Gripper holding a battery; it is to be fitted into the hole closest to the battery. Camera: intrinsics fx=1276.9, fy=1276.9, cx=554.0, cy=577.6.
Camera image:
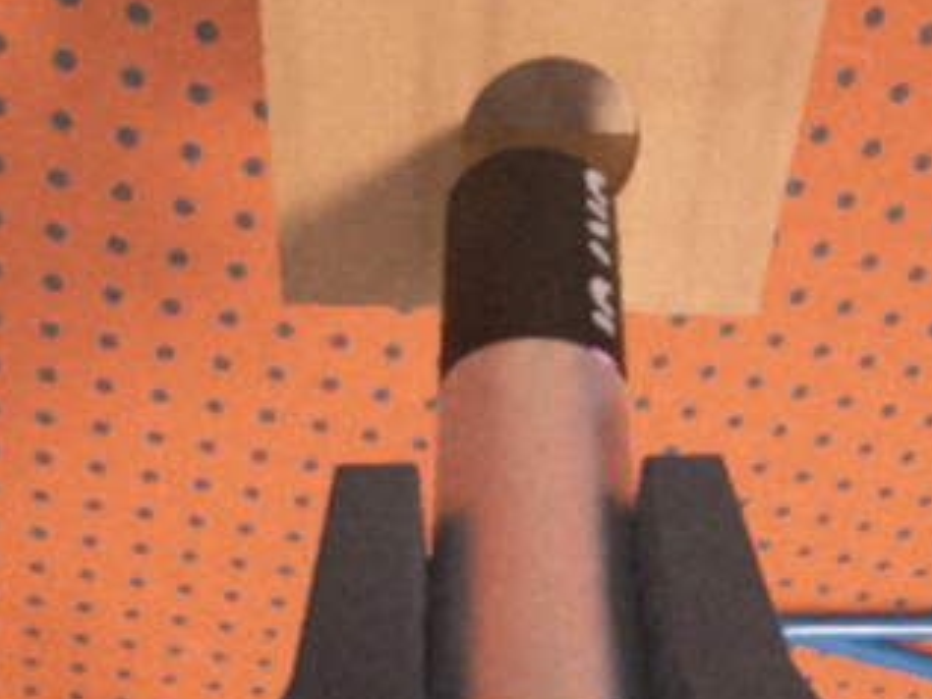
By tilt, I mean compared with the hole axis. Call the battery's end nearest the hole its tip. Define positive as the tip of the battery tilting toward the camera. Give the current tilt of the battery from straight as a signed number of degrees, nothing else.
11.8

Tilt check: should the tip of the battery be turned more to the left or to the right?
left

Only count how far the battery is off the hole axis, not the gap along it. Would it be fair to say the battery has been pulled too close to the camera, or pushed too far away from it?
pushed

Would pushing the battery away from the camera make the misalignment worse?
Yes

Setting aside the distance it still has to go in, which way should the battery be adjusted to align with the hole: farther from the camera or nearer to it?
Nearer

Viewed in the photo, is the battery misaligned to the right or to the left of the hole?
Left

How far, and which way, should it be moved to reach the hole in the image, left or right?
2.6 mm right
